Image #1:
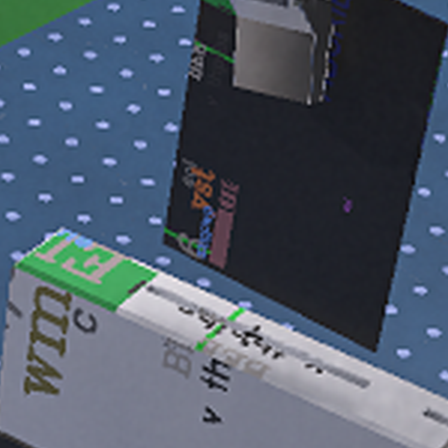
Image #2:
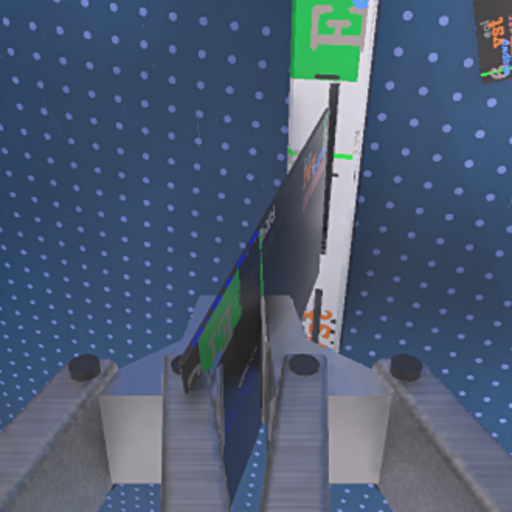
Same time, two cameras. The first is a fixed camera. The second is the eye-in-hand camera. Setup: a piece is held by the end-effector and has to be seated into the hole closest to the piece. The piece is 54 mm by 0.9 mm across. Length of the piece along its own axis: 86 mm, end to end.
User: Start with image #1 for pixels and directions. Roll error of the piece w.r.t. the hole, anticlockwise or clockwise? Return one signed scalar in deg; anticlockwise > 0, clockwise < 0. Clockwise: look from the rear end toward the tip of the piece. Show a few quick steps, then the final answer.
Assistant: Across its tip, its midline runs from (168, 246) to (370, 349)
Matched to the hole, that would run from (168, 246) to (370, 349)
So it's rolled about 0°
=> 0
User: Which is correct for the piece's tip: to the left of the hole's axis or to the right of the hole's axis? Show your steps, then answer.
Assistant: Tip at (267, 297), hole at (255, 334)
Gap along the axis ≈ 10.5 mm
Pushed straight in, it lands at (261, 337)
Its miss has a component of 6.1 px to the right
Scale that way ≈ 4.62 px/mm
Offset = 6.1 / 4.62 = 1.3 mm
=> right
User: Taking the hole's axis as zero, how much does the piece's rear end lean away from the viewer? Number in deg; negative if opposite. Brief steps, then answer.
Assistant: Tip at (267, 297)
50 mm back along its center line: (302, 113)
If it were straight, that would be at (300, 96)
The difference has a component of 15.1 px toward the viewer
At about 2.47 px/mm, that's 15.1 / 2.47 = 6.1 mm
Its rear end leans asin(6.1 / 50) = 7° that way, so its tip points away from the viewer
=> -7
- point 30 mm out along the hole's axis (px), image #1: (274, 218)
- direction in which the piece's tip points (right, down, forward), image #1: [-0.10, 0.72, 0.69]
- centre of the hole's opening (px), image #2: (327, 177)
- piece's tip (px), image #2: (322, 198)
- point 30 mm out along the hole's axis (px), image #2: (313, 230)
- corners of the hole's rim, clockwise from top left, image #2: (329, 83), (339, 83), (325, 256), (317, 255)
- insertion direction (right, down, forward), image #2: [0.24, -0.54, 0.81]
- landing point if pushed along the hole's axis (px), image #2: (326, 182)
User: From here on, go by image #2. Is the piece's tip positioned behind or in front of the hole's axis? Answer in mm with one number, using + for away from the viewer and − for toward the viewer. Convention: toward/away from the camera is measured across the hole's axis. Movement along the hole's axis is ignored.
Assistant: 1.5
